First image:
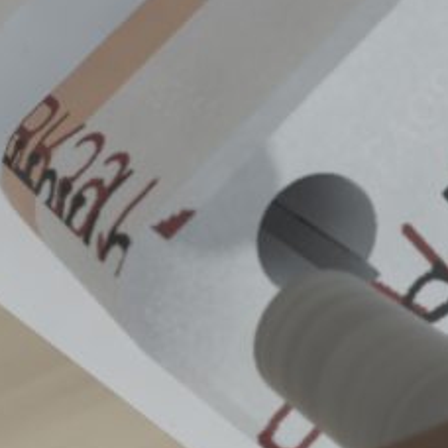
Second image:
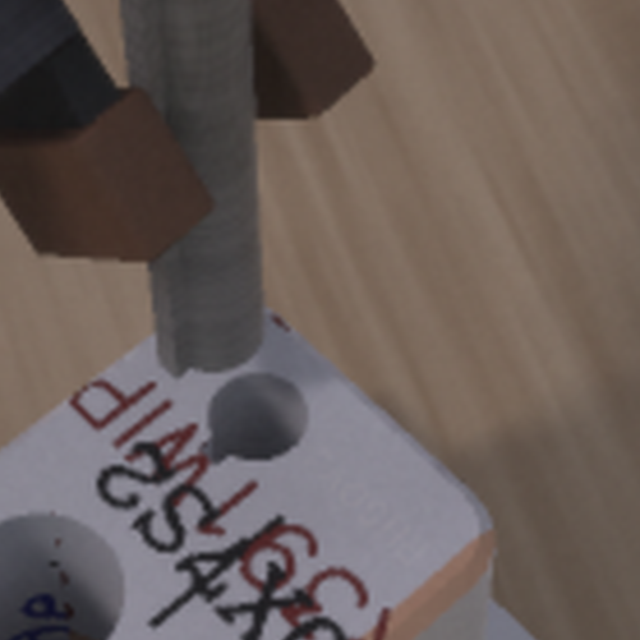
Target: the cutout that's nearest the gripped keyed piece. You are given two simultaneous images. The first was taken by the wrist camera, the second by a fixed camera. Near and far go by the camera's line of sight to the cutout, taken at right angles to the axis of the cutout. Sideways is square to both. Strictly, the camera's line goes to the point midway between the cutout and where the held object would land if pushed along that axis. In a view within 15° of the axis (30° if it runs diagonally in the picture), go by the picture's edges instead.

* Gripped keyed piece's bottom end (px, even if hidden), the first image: (313, 332)
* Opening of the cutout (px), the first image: (318, 236)
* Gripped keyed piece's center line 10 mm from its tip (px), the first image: (373, 376)
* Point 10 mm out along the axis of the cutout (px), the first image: (368, 269)
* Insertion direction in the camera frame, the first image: [-0.56, -0.31, 0.77]
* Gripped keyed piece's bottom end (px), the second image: (215, 331)
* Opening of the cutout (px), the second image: (257, 416)
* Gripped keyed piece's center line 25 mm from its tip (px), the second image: (206, 215)
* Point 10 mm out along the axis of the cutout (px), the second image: (256, 370)
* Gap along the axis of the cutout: 10.3 mm
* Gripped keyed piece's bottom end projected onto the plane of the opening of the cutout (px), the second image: (217, 378)
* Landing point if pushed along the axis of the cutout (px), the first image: (265, 293)
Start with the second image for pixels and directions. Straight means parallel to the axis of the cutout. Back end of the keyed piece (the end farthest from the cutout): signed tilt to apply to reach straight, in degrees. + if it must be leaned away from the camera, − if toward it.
2.9°
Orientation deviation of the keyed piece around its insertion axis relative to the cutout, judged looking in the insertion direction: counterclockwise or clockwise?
counterclockwise
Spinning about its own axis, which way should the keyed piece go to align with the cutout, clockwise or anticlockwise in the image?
It should go clockwise.
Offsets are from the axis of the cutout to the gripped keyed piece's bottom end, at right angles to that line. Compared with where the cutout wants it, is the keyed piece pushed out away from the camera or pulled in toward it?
Pushed out
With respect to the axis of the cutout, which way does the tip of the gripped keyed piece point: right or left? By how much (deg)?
0.6° right
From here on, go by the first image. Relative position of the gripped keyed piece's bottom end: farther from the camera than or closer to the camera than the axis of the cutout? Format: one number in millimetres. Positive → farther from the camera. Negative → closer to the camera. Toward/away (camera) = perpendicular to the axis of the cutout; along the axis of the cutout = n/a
-0.8
